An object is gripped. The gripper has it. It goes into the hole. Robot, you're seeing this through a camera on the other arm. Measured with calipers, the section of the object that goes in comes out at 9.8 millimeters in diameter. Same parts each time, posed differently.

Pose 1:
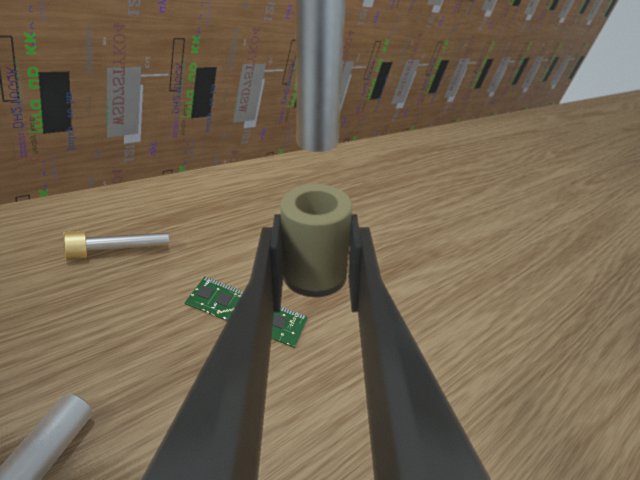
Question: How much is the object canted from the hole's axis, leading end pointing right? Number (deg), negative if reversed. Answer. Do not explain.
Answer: 0

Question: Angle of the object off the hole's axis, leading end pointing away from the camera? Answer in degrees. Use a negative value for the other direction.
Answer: 0

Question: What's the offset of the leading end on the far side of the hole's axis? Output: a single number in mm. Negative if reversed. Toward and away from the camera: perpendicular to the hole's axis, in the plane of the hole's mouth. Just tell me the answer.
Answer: 0.0

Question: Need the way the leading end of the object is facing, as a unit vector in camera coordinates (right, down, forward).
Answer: [-0.02, 0.78, 0.62]

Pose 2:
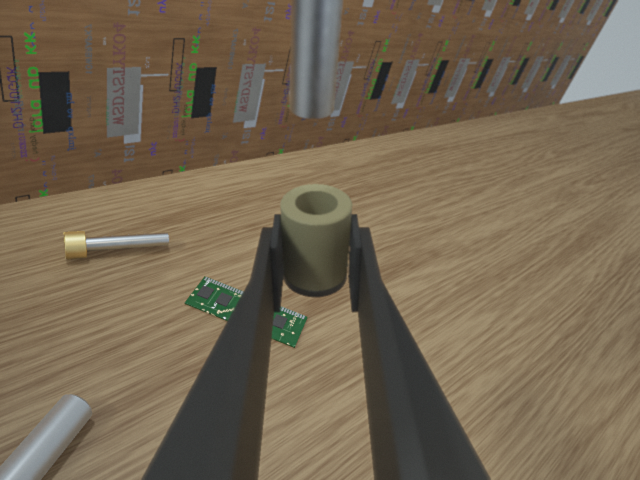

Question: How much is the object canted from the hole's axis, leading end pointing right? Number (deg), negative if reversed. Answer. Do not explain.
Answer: -2

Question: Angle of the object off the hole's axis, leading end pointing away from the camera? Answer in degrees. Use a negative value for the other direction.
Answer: +3

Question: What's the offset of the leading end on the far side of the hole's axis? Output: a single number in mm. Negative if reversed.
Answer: -1.6

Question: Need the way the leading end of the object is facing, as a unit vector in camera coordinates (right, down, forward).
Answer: [-0.06, 0.75, 0.66]

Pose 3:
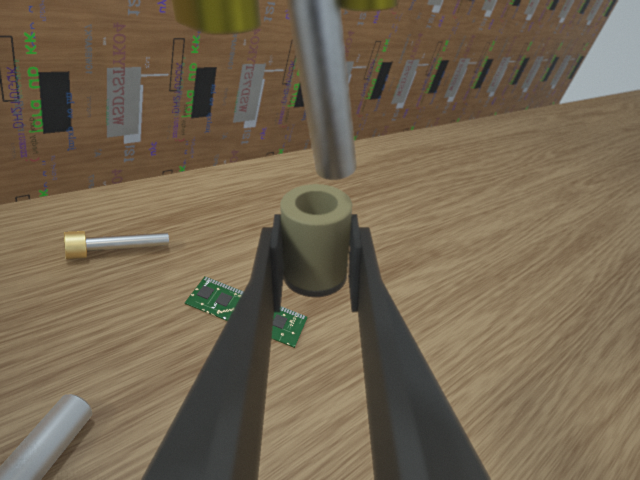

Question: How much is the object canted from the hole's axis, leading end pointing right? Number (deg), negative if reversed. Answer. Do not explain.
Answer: +9

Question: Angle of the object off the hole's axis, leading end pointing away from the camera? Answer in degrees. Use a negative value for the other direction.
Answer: +6

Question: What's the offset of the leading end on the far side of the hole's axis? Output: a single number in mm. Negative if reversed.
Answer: -1.9

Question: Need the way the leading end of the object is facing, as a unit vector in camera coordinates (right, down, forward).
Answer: [0.14, 0.71, 0.69]

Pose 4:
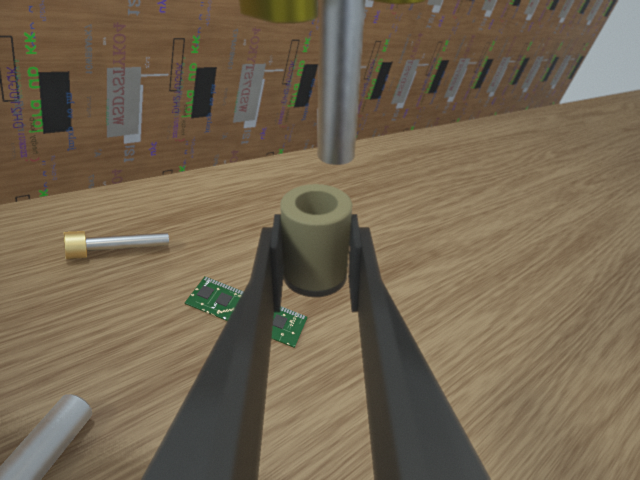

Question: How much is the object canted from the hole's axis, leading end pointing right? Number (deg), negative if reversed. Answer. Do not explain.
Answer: 0

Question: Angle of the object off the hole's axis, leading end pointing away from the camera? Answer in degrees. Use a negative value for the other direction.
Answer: +2

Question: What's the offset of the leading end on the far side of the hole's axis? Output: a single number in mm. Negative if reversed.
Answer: +9.6

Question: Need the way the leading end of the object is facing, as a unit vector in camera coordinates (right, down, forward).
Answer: [-0.01, 0.76, 0.65]

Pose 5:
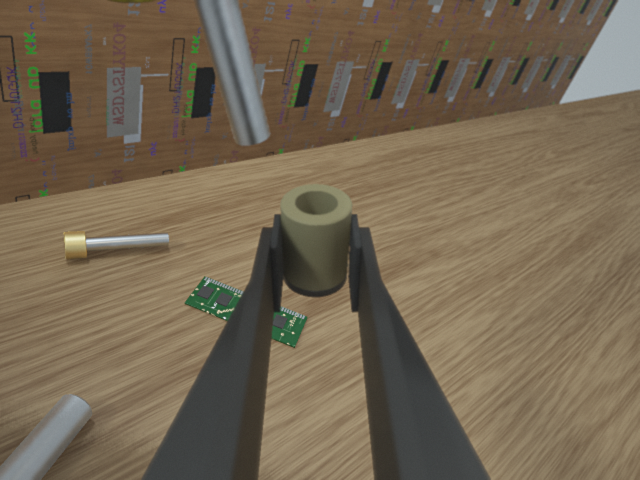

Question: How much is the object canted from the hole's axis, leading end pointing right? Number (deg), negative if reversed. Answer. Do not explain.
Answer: +10

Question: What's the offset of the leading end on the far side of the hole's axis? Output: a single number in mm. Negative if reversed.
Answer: +18.2

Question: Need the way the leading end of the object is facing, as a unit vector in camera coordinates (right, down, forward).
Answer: [0.16, 0.77, 0.62]

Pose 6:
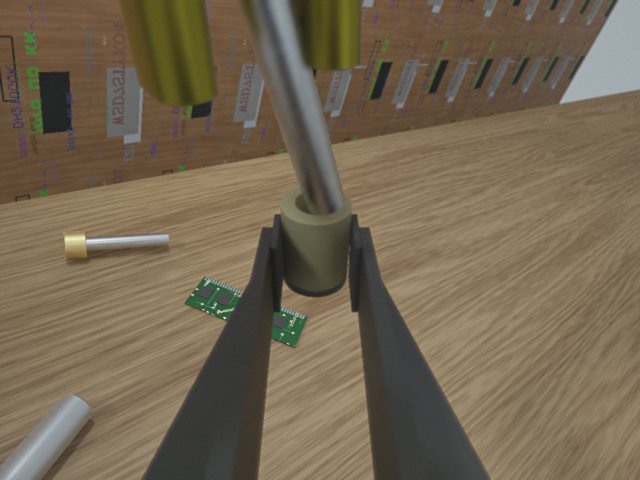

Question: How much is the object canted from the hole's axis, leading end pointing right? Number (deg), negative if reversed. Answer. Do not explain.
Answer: +14

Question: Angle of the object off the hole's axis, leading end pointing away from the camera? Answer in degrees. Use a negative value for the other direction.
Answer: +8

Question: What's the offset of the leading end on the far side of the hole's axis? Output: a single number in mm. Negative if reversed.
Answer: -3.3

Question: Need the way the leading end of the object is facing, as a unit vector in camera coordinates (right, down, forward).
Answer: [0.22, 0.67, 0.71]

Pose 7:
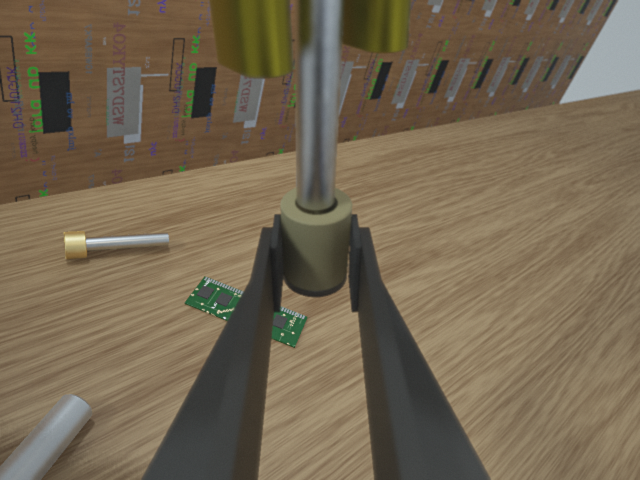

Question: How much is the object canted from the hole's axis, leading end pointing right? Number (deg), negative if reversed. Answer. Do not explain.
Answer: 0

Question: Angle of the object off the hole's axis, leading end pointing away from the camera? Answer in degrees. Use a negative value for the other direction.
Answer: 0

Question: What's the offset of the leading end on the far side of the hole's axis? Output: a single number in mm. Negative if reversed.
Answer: +0.4

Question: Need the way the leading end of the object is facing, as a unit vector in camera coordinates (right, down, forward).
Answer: [-0.02, 0.78, 0.62]

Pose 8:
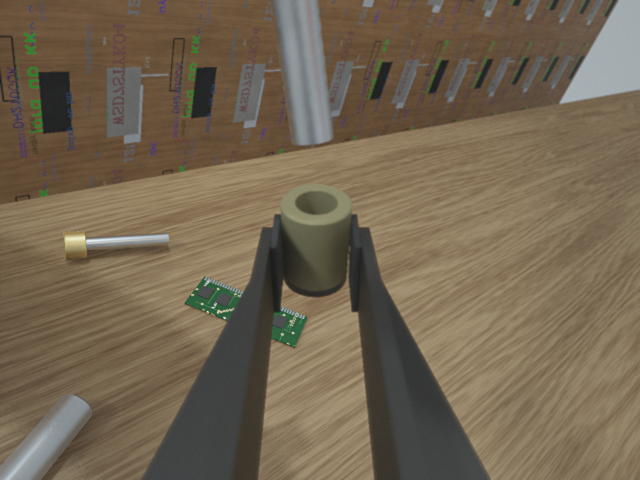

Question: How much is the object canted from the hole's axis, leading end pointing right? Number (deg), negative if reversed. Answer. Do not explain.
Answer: +8

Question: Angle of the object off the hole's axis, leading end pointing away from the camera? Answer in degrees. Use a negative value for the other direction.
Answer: -15

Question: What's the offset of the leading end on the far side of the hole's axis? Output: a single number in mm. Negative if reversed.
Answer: -0.8

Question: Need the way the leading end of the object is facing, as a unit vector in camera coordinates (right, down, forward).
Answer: [0.13, 0.91, 0.39]
